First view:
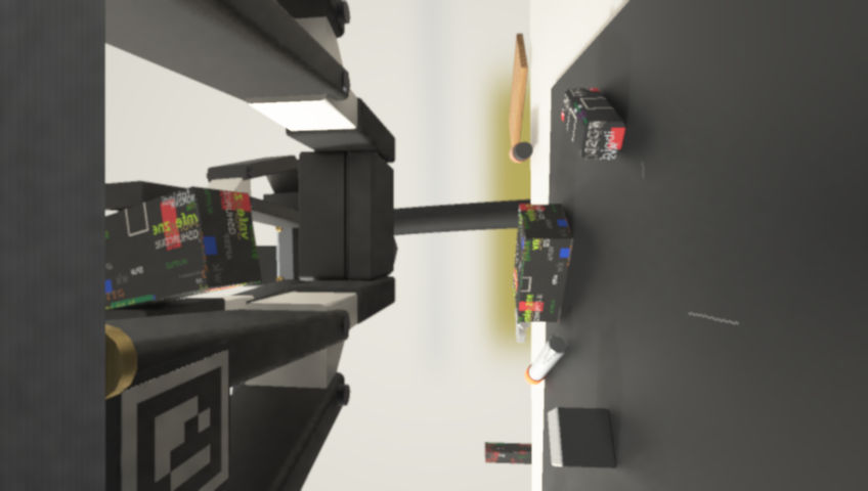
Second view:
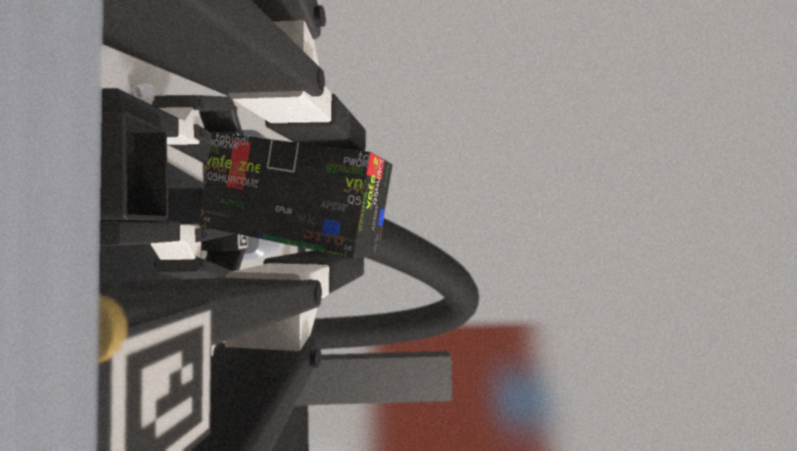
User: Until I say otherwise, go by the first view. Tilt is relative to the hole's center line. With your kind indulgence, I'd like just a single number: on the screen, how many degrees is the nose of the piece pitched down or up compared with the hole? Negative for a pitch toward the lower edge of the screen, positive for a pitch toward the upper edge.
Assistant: +11°
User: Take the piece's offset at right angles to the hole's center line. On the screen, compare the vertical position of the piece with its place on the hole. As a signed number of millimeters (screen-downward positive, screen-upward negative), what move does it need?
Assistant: -6.1 mm
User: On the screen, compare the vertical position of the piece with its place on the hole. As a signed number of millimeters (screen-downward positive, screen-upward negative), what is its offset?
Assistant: +6.1 mm
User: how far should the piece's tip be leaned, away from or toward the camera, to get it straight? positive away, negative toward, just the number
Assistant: +16°
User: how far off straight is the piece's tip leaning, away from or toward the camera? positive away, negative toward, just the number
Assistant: -16°
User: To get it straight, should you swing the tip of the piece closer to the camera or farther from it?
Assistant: farther
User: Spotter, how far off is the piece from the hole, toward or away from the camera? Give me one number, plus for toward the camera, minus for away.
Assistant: -4.7 mm
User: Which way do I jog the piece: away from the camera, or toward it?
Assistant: toward
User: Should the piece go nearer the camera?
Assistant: Yes
